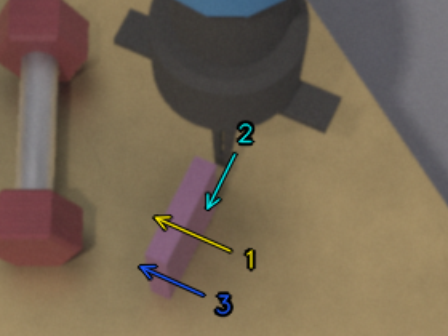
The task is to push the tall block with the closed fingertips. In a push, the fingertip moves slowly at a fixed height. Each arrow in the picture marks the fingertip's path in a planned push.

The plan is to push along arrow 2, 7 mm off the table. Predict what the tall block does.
It slides along with almost no turn.
